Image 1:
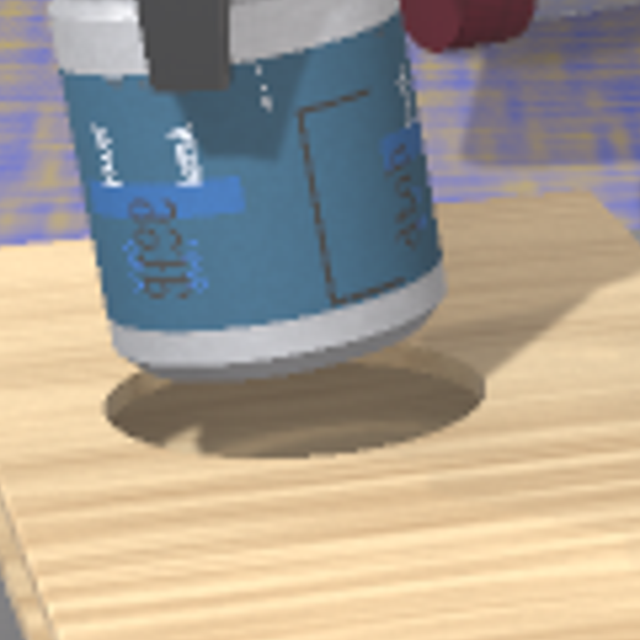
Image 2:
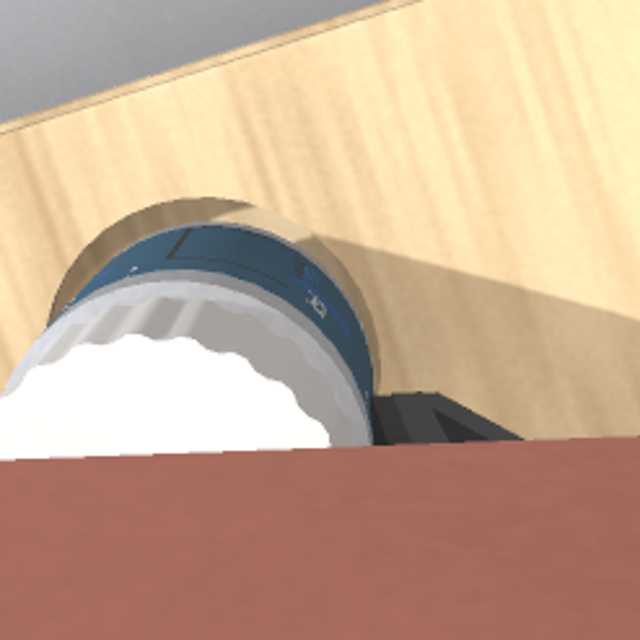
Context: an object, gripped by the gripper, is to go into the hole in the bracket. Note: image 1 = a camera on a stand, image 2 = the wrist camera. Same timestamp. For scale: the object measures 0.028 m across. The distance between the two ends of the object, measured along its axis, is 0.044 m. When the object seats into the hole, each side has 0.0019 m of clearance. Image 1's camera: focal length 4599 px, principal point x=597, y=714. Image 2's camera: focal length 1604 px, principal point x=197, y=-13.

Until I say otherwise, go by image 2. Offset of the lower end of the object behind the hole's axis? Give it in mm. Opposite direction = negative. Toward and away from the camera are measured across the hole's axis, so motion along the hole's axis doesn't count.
-1.3
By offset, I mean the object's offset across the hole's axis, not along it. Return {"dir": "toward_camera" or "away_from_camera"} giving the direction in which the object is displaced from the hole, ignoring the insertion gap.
{"dir": "toward_camera"}
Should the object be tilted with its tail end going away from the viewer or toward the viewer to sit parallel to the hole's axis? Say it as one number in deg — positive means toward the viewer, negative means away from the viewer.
-8
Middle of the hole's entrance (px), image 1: x=295, y=396
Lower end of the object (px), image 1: x=284, y=339
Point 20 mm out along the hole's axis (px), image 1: x=281, y=161
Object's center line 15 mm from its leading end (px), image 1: x=252, y=162
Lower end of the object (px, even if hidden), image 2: x=217, y=372
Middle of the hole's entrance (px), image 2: x=210, y=362
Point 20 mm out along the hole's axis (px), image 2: x=175, y=451
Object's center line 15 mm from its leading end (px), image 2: x=200, y=417
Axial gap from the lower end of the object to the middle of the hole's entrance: 4.5 mm
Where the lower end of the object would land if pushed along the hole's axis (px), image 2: x=224, y=354
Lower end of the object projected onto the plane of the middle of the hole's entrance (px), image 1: x=287, y=391
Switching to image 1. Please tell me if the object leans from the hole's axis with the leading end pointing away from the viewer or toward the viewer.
Toward
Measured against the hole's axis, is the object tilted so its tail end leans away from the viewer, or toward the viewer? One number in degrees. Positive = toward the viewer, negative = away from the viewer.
-4
